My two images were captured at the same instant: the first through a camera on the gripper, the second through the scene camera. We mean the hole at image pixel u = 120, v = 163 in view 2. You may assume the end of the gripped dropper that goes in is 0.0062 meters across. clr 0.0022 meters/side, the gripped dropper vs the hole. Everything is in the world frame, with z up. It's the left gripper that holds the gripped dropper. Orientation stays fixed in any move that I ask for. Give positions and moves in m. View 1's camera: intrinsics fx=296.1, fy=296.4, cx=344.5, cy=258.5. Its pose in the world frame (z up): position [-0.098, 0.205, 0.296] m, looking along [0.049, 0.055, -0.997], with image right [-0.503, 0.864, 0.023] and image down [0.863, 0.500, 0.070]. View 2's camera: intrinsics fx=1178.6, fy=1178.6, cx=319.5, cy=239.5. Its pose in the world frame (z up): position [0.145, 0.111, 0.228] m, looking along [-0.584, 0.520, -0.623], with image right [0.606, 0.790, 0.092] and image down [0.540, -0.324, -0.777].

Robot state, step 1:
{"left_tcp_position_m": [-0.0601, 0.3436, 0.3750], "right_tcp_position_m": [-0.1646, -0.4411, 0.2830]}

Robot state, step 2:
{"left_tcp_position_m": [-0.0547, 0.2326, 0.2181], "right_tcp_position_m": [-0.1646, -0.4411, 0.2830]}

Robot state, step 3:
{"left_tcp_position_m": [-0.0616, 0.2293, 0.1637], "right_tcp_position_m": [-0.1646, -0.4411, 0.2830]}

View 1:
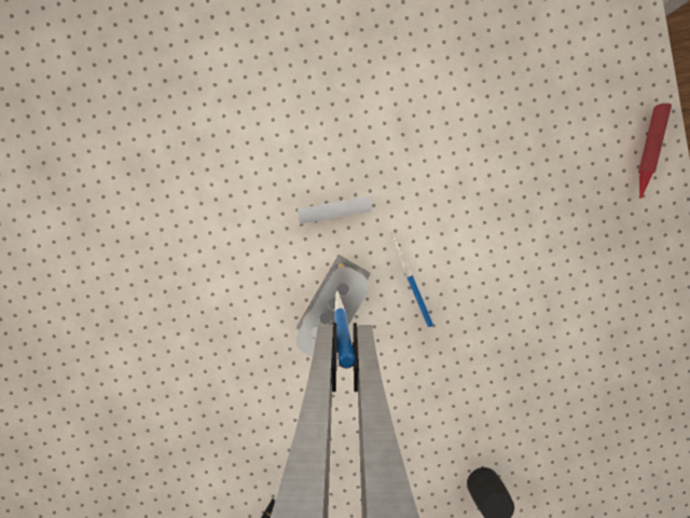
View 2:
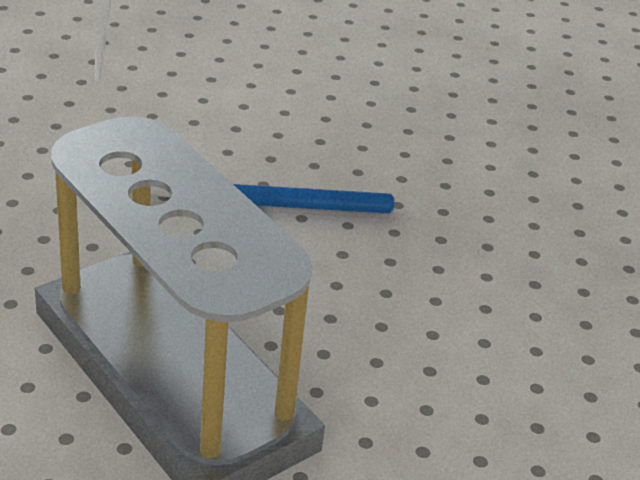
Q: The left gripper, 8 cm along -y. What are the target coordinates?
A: [-0.0616, 0.1493, 0.1637]
